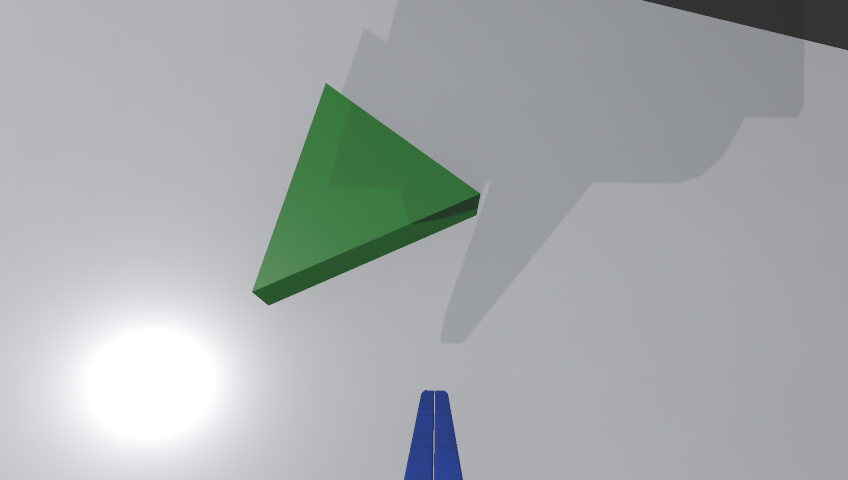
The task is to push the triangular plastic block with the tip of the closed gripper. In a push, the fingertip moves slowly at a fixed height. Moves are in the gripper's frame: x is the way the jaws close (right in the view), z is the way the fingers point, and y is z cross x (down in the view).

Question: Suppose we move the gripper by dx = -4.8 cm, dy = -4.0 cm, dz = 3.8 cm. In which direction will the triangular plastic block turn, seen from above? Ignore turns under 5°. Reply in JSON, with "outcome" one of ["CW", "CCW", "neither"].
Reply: {"outcome": "CW"}

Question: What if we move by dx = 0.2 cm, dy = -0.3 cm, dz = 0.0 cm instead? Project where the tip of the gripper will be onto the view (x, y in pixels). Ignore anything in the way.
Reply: [441, 385]
